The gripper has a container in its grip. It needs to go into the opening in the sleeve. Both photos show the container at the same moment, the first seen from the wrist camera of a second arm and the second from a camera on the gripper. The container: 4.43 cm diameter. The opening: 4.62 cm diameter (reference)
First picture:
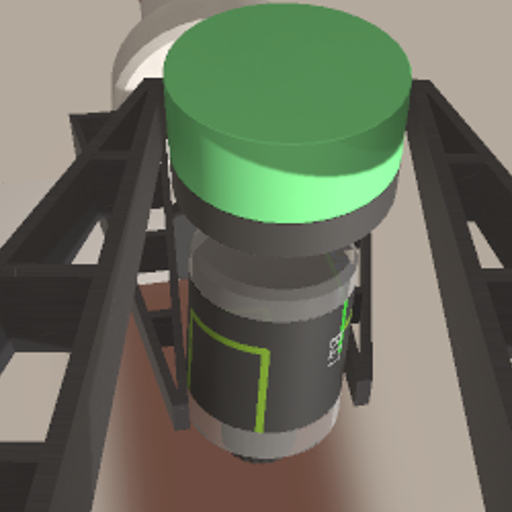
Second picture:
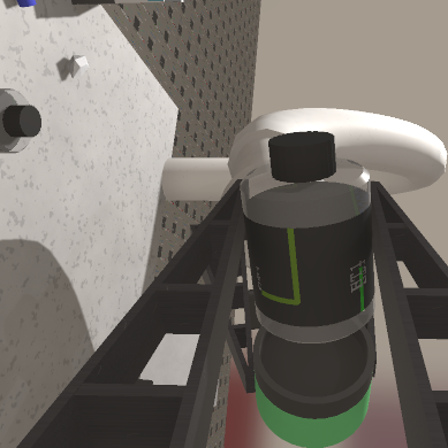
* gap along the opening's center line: 32 mm
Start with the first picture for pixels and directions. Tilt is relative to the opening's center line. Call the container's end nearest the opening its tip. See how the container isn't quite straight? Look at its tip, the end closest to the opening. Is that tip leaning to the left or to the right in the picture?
Right
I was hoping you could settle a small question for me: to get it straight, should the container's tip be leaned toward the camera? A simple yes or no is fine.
Yes
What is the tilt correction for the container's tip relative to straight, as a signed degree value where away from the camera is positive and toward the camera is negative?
-14°
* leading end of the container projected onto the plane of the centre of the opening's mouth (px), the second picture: [313, 364]
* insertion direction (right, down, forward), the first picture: [0.01, -0.81, -0.58]
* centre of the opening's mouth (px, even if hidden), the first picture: [284, 172]
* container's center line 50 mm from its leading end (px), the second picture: [304, 182]
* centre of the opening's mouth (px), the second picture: [313, 347]
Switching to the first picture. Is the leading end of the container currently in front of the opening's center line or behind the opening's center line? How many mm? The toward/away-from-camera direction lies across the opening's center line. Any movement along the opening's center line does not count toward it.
behind, 9 mm
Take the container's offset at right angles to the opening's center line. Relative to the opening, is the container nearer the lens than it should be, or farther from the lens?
Farther
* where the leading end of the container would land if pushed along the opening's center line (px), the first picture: [277, 148]
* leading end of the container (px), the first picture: [274, 242]
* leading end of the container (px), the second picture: [315, 308]
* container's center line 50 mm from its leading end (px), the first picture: [262, 391]
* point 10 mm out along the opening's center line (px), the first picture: [283, 204]
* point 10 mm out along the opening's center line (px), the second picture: [314, 330]
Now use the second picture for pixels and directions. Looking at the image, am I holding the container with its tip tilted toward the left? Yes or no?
No
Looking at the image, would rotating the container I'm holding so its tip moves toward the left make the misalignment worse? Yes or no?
No
